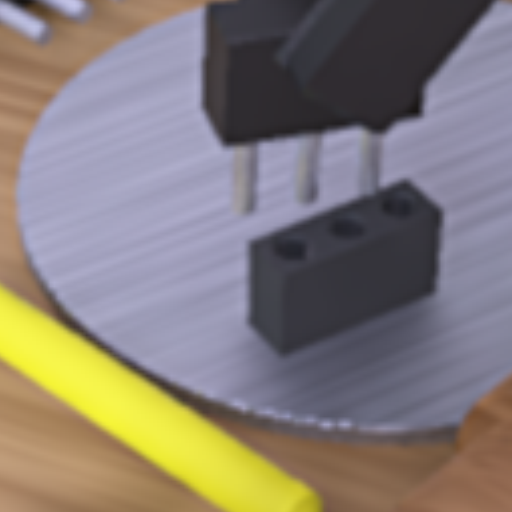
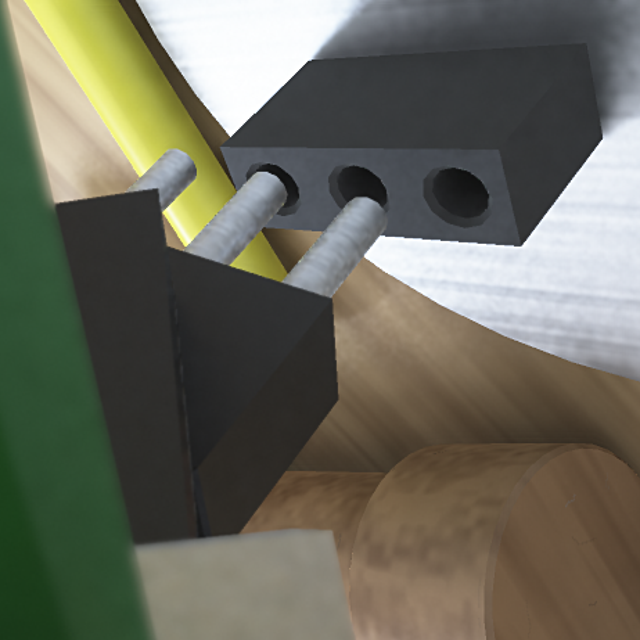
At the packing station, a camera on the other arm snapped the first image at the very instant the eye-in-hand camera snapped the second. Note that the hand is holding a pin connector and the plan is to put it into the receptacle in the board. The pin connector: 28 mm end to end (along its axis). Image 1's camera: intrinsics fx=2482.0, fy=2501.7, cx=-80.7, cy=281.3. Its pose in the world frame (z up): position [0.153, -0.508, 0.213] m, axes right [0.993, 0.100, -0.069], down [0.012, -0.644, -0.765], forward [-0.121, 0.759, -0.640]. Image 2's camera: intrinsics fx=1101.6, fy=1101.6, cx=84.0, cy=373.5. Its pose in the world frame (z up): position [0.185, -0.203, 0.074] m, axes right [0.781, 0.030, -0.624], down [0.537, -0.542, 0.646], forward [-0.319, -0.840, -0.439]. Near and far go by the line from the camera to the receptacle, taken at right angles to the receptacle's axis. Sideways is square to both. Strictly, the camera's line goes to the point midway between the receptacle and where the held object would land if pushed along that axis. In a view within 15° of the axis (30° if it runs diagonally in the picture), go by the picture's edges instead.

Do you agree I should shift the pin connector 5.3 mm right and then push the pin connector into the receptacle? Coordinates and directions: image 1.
Not yet. Roll the pin connector 15 degrees counterclockwise, as seen from its rear end. Then make that move, and guide it straight in.
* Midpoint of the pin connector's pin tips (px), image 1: [304, 197]
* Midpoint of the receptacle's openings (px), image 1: [346, 225]
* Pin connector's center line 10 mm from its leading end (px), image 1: [309, 130]
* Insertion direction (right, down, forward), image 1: [0.07, 0.77, 0.64]
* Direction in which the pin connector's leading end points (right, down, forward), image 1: [0.04, 0.78, 0.63]
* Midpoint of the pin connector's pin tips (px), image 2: [268, 189]
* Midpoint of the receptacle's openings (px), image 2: [358, 192]
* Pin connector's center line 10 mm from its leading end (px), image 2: [194, 270]
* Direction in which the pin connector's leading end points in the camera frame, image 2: [0.60, -0.65, 0.47]
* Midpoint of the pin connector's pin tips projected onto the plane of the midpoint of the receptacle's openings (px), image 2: [299, 157]
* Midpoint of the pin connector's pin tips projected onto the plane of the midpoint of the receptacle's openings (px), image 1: [303, 224]
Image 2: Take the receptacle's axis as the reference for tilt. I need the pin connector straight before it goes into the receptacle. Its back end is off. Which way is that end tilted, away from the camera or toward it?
Toward the camera.
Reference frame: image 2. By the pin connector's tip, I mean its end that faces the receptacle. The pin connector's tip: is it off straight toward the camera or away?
Away, by 2°.
